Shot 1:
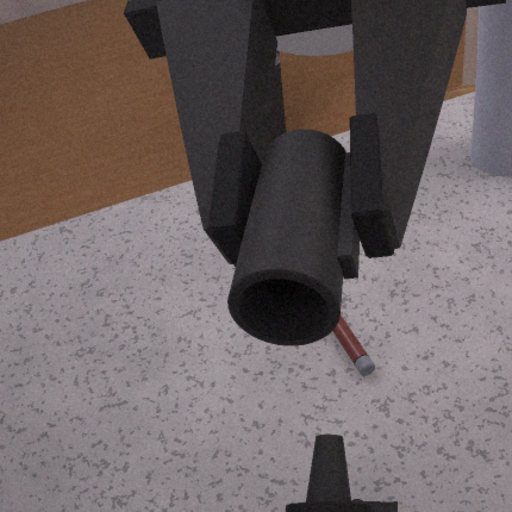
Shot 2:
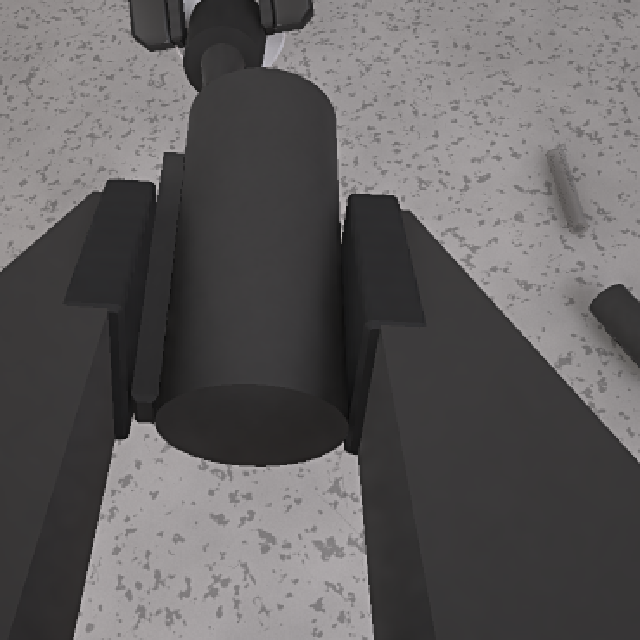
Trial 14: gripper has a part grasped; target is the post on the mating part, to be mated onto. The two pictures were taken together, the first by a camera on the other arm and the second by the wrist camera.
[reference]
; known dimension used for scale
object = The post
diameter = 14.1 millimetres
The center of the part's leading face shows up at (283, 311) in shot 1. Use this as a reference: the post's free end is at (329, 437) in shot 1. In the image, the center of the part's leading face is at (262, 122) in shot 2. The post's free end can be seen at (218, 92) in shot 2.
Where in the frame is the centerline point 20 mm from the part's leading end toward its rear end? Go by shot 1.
(296, 231)

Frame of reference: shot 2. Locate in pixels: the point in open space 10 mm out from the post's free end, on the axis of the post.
(213, 121)

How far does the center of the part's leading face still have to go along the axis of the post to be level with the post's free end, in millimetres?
20.0 mm

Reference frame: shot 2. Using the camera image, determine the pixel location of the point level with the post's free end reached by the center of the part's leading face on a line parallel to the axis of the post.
(264, 62)

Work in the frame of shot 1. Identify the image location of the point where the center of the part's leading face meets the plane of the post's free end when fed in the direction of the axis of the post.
(278, 431)

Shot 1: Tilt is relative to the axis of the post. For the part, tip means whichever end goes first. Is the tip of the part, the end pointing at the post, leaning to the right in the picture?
No

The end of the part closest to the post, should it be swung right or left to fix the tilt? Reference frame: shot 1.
It should be swung right.

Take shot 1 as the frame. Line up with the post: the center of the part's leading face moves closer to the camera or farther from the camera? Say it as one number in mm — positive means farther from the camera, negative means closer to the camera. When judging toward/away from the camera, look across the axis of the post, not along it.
3.3

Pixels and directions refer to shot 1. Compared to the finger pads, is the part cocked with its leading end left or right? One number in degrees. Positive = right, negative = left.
1

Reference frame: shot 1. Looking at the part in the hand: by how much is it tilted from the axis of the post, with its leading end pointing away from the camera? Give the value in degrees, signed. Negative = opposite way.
-19

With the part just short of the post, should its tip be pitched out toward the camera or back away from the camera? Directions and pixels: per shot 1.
Back away from the camera

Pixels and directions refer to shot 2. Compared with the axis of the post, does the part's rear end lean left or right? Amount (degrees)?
2° right

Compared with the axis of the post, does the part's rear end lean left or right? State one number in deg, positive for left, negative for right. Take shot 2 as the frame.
-2
